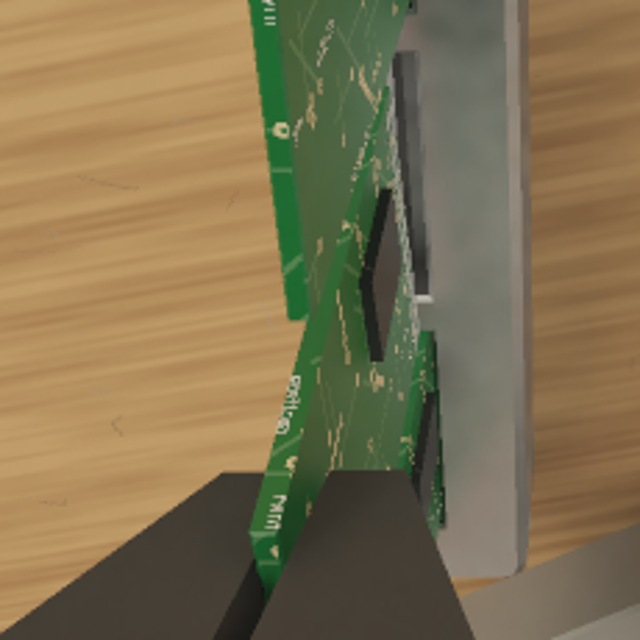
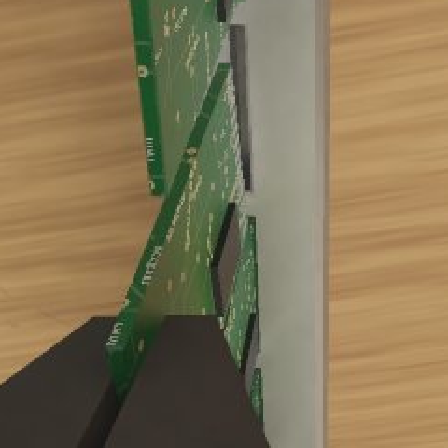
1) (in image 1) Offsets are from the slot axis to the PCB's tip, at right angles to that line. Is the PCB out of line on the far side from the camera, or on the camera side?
On the camera side, 1 mm.
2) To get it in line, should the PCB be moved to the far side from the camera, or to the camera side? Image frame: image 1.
To the far side from the camera, 1 mm.
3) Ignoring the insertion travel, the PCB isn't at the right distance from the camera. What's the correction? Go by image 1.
Move it farther from the camera.
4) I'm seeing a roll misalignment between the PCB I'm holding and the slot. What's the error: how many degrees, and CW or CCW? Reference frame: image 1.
3° CCW
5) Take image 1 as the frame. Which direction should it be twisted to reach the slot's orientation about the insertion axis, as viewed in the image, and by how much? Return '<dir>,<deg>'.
clockwise,3
